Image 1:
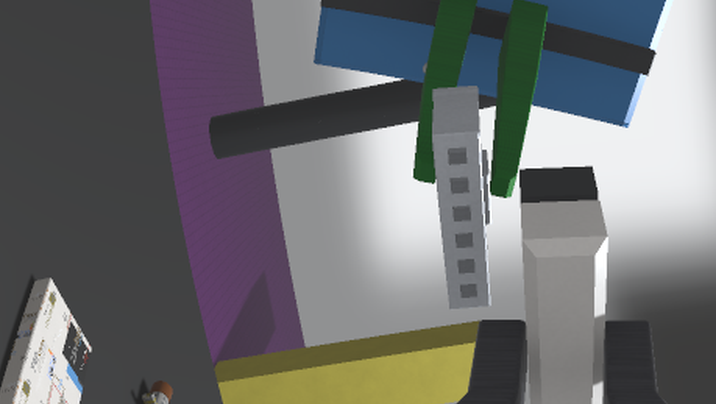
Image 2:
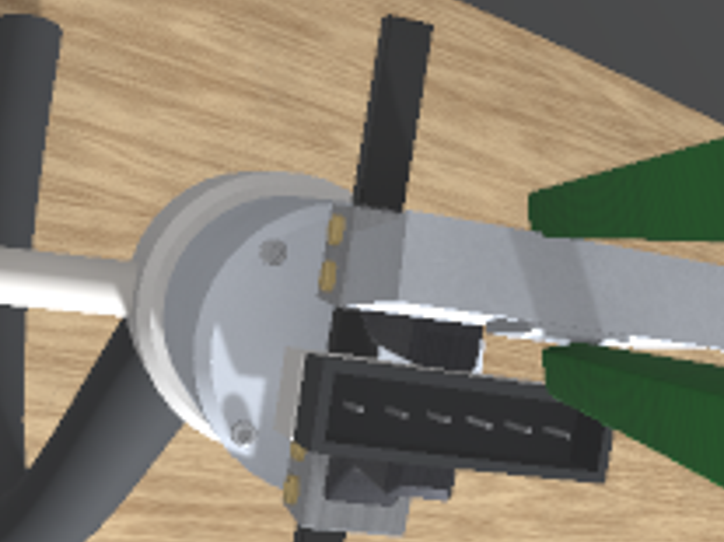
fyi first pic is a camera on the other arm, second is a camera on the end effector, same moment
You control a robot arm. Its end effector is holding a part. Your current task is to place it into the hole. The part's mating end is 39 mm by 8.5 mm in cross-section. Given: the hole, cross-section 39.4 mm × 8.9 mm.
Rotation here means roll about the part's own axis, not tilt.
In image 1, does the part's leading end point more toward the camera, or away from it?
Toward

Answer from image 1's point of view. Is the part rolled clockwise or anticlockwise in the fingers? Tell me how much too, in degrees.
Anticlockwise, 15 deg

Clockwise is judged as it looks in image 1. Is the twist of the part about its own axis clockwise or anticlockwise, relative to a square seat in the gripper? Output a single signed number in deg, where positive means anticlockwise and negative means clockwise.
+15

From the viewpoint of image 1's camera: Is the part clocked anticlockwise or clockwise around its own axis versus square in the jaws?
Anticlockwise

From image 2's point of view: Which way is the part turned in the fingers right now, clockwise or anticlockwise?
Clockwise
